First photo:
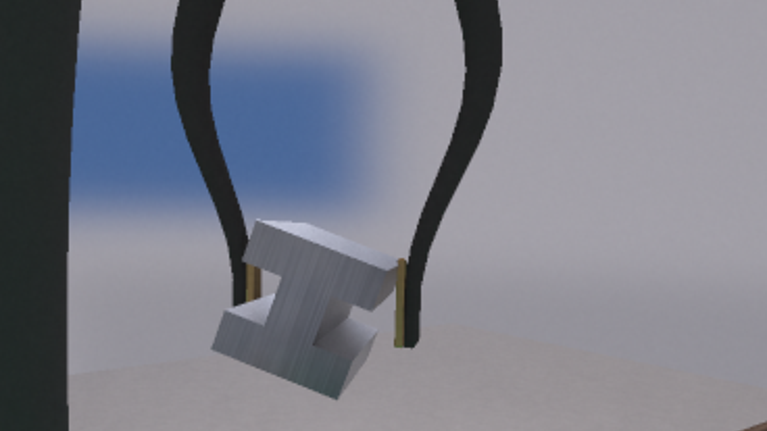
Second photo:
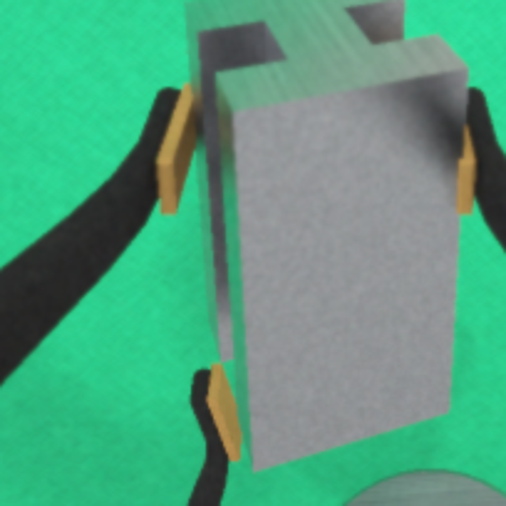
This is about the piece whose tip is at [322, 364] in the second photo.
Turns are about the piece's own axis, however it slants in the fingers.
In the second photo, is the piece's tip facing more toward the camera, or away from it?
Away
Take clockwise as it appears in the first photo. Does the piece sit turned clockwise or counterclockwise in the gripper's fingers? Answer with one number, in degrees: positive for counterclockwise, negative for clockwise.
-20
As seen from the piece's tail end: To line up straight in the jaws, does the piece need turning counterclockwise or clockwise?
Clockwise
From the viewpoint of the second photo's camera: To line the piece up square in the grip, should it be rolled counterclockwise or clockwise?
Clockwise
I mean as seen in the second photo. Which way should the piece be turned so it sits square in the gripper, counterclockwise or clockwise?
Clockwise
